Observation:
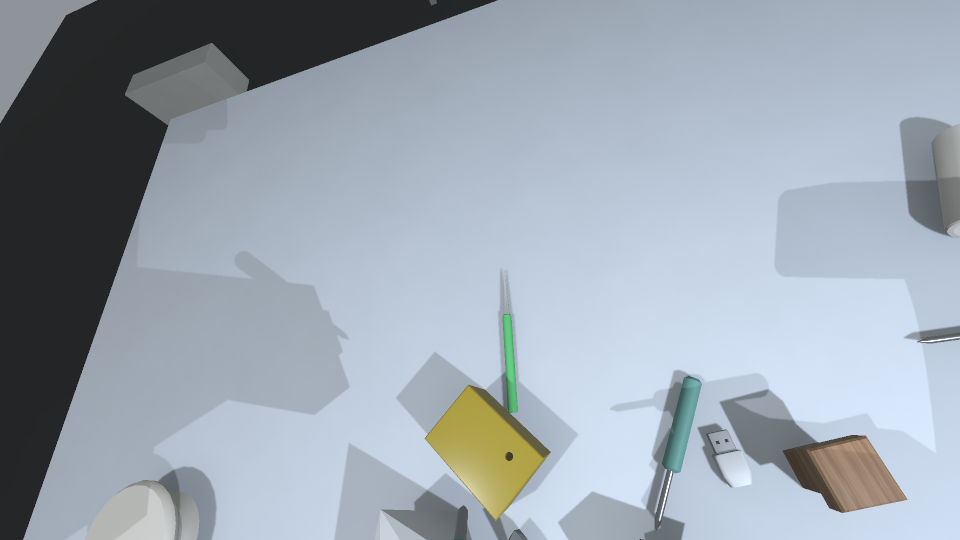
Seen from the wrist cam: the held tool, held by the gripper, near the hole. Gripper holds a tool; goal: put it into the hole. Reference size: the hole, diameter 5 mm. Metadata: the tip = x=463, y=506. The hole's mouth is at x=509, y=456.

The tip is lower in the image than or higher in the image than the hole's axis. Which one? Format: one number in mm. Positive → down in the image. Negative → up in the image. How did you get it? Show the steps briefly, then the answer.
Tip at x=463, y=506, hole at x=509, y=456
Gap along the axis ≈ 87.8 mm
Pushed straight in, it lands at x=509, y=475
Its miss has a component of 19.1 px down in the image
Scale that way ≈ 1.88 px/mm
Offset = 19.1 / 1.88 = 10.2 mm
Final answer: 10.2
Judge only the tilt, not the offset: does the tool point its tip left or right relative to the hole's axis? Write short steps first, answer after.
Tip at x=463, y=506
20 mm back along its center line: x=461, y=530
If it were straight, that would be at x=444, y=518
The difference has a component of 15.5 px right
At about 2.86 px/mm, that's 15.5 / 2.86 = 5.4 mm
Its back end leans asin(5.4 / 20) = 16° that way, so its tip points left
Final answer: Left
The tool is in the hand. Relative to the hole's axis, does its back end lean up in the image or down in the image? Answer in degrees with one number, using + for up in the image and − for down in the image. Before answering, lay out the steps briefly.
Tip at x=463, y=506
20 mm back along its center line: x=461, y=530
If it were straight, that would be at x=444, y=518
The difference has a component of 11.8 px down in the image
At about 3.62 px/mm, that's 11.8 / 3.62 = 3.3 mm
Its back end leans asin(3.3 / 20) = 9° that way, so its tip points up in the image
Final answer: -9
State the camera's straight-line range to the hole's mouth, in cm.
24.8 cm
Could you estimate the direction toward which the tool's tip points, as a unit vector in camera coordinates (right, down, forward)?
[0.00, 0.23, 0.97]
